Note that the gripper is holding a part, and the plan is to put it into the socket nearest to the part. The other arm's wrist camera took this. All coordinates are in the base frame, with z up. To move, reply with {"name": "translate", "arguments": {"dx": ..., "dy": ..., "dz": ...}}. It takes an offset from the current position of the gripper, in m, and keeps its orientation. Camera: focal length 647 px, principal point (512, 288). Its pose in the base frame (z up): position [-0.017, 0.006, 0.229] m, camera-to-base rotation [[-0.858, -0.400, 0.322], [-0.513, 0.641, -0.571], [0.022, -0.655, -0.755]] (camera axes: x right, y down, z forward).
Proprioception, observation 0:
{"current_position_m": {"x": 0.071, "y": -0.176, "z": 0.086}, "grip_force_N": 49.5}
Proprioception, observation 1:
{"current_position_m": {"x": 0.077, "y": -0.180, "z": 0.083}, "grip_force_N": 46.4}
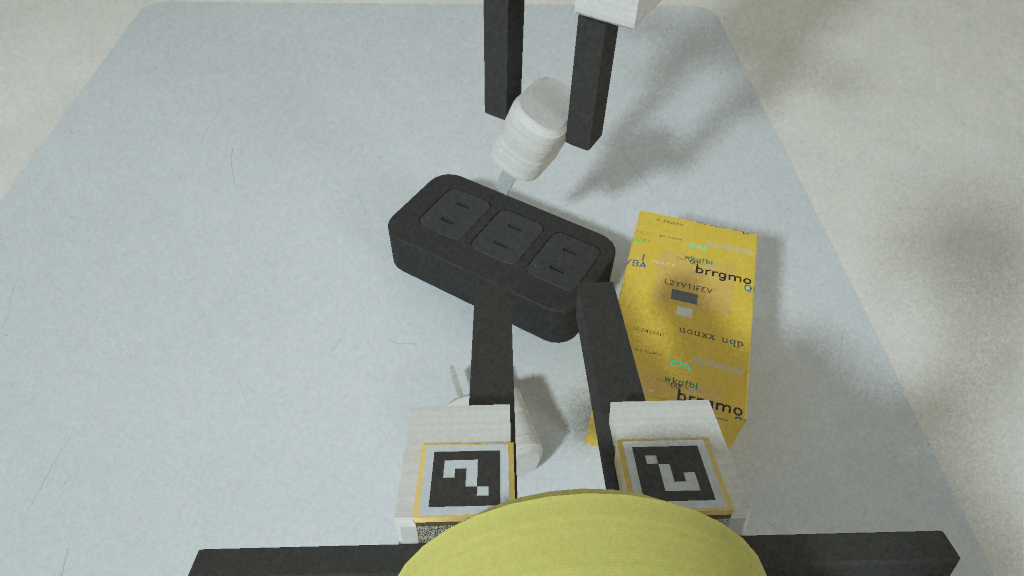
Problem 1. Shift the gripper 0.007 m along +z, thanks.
{"name": "translate", "arguments": {"dx": 0.000, "dy": 0.000, "dz": 0.007}}
